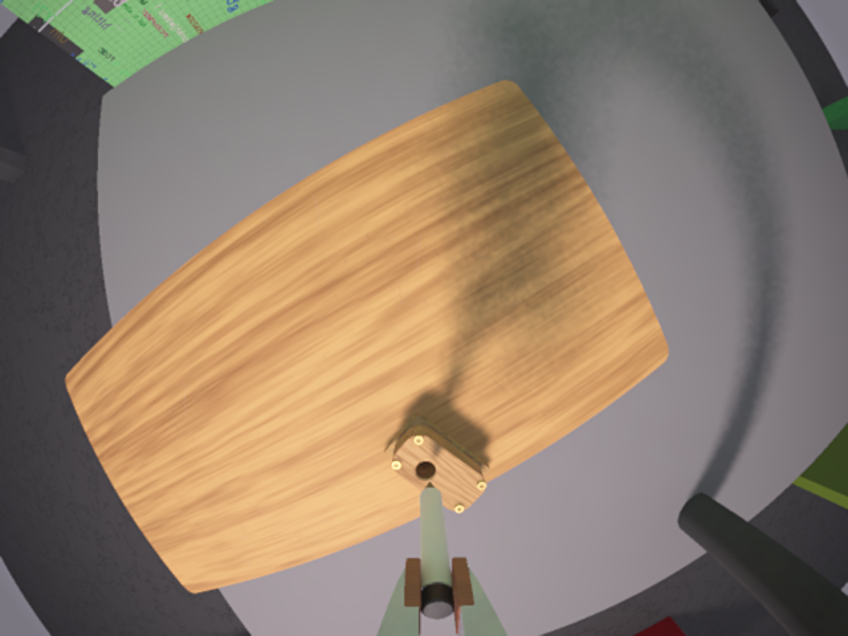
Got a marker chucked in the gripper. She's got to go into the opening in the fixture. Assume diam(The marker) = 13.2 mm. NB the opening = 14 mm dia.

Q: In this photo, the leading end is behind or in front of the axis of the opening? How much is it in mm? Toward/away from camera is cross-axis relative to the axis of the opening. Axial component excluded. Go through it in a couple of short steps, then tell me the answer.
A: Leading end at [429, 482], opening at [425, 470]
Gap along the axis ≈ 15.4 mm
Pushed straight in, it lands at [429, 472]
Its miss has a component of 2.3 px away from the viewer
Scale that way ≈ 1.29 px/mm
Offset = 2.3 / 1.29 = 1.8 mm
Answer: Behind, 1.8 mm
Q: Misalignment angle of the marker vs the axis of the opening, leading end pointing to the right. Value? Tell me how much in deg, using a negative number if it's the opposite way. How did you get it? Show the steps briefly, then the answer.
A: Leading end at [429, 482]
50 mm back along its center line: [432, 526]
If it were straight, that would be at [432, 523]
The difference has a component of 0.3 px to the right
At about 1.92 px/mm, that's 0.3 / 1.92 = 0.2 mm
Its rear end leans asin(0.2 / 50) = 0° that way
Answer: 0
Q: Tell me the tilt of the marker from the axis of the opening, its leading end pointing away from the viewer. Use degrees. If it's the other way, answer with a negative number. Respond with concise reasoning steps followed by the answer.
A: If it were straight, the marker would be seen about 27° from end-on
It's seen about 29° from end-on
Its rear end leans 29 - 27 = 2° away from the viewer, so its leading end points toward the viewer
Answer: -2
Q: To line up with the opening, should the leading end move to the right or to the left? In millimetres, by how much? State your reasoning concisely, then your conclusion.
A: Leading end at [429, 482], opening at [425, 470]
Gap along the axis ≈ 15.4 mm
Pushed straight in, it lands at [429, 472]
Its miss has a component of 3.3 px to the right
Scale that way ≈ 1.47 px/mm
Offset = 3.3 / 1.47 = 2.2 mm
Answer: Left, 2.2 mm
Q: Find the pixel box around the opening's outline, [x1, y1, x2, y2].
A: [415, 461, 436, 479]
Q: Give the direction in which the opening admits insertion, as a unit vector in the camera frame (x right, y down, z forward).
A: [0.00, 0.00, 1.00]
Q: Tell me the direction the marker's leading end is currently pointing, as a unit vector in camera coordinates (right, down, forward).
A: [-0.01, -0.04, 1.00]
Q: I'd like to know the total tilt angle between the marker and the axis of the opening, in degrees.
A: 2 degrees
